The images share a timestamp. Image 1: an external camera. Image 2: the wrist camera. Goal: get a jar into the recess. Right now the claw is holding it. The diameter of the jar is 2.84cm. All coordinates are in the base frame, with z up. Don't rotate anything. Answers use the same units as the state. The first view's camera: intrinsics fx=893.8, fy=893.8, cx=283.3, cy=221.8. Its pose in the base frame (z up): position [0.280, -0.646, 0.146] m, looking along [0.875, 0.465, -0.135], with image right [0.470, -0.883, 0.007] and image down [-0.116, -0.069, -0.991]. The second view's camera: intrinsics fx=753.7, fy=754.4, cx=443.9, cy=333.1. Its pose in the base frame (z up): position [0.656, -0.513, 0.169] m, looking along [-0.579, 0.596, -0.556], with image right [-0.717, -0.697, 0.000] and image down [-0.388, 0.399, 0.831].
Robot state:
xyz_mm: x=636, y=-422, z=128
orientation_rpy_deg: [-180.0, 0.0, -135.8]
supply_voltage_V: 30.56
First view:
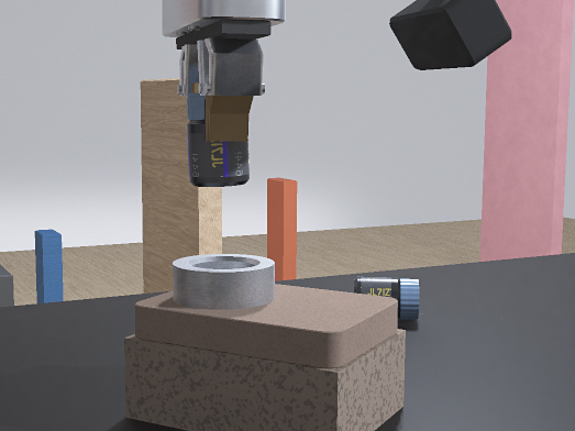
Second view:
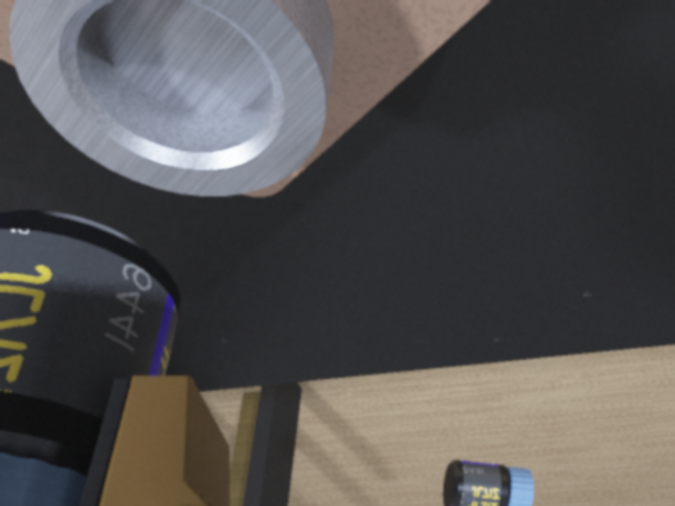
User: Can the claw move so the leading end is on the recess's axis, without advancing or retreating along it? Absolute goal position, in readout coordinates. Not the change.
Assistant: x=632, y=-427, z=128
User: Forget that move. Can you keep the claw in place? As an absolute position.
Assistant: x=636, y=-422, z=128
